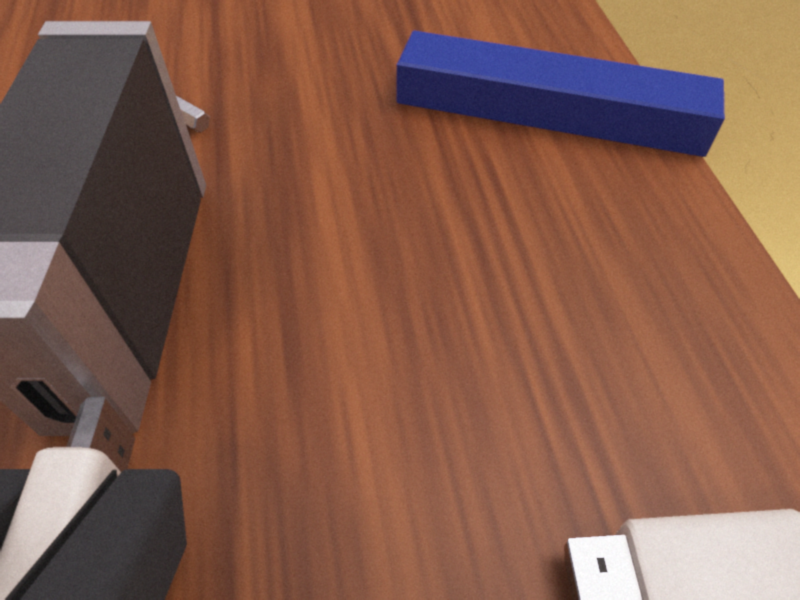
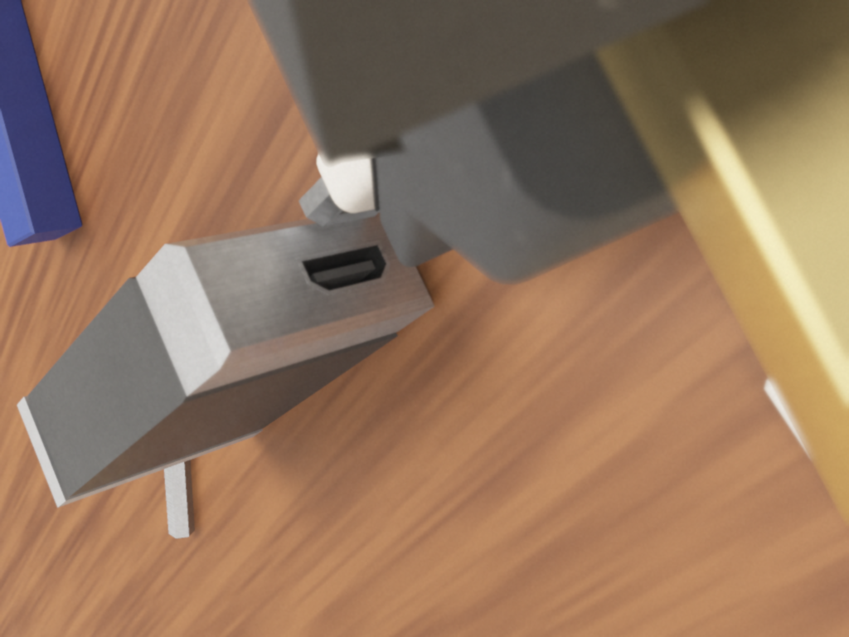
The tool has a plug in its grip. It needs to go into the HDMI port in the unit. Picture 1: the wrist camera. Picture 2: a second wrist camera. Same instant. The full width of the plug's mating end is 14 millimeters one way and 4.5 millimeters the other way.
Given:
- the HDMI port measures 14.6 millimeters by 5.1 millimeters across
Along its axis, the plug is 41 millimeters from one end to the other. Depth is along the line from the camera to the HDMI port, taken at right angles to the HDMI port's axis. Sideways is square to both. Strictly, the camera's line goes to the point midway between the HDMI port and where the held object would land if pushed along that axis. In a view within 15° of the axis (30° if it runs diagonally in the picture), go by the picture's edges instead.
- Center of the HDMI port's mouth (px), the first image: [47, 402]
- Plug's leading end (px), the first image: [107, 417]
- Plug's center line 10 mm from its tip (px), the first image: [88, 478]
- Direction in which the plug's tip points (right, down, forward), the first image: [0.00, -0.79, 0.61]
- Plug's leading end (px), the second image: [342, 208]
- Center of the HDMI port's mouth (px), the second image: [348, 268]
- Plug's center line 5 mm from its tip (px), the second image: [359, 191]
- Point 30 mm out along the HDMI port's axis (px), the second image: [479, 160]
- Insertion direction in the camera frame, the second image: [-0.59, 0.40, 0.71]
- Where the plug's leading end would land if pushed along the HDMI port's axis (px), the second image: [337, 212]
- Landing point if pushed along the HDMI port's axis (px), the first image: [109, 410]
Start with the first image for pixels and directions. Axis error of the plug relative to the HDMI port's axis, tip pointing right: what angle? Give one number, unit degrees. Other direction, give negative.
0.7
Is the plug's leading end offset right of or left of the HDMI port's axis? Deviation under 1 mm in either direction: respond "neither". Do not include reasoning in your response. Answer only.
Right
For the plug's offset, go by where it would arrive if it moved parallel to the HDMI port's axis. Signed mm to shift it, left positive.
9.0 mm
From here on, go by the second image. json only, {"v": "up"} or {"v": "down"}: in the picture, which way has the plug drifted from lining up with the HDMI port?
{"v": "up"}
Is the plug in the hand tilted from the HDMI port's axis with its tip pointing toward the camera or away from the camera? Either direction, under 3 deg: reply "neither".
neither
